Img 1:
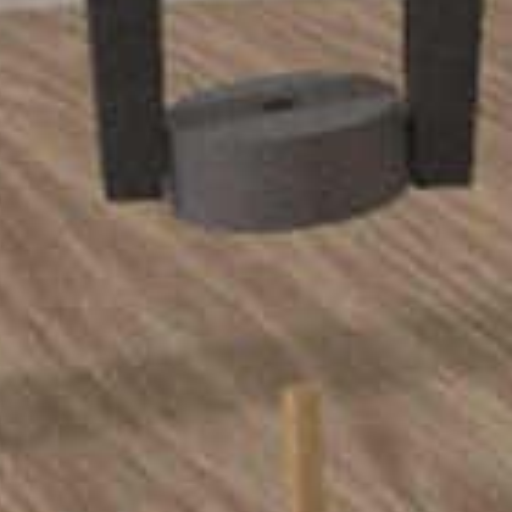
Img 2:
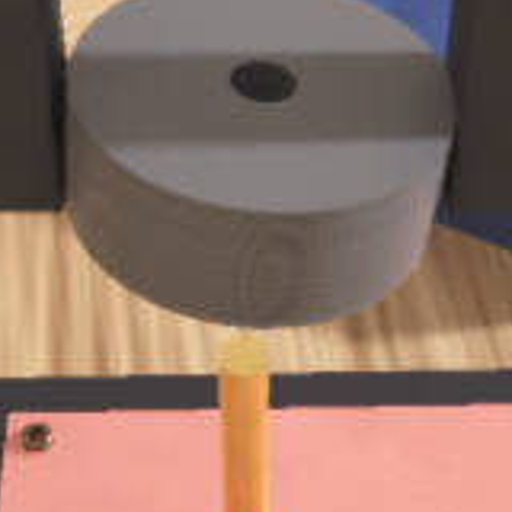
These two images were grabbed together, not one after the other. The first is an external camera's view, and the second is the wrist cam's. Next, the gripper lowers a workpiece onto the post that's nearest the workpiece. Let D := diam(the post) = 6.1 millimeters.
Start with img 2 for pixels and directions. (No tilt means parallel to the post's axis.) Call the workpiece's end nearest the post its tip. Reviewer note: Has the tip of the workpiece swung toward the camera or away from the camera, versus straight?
The tip has swung 6° toward the camera.
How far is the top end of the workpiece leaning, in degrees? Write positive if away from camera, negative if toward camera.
+6°
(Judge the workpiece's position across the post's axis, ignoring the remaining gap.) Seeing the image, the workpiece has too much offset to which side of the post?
The right
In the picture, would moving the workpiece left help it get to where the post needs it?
Yes
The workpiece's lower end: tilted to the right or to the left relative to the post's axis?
left
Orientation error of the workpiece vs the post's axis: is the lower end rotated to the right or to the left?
left
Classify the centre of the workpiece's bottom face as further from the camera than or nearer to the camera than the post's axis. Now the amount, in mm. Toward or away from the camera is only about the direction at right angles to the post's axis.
2.1 mm nearer
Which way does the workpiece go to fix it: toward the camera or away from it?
Away from the camera, 2.1 mm.
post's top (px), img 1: [302, 388]
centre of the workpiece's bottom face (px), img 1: [291, 196]
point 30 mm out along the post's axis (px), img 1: [297, 203]
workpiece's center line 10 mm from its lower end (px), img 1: [284, 136]
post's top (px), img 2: [243, 355]
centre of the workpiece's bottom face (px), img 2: [249, 198]
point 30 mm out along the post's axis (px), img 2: [241, 188]
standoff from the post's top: 30.8 mm
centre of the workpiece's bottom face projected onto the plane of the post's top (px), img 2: [250, 369]
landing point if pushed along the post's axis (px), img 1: [296, 386]
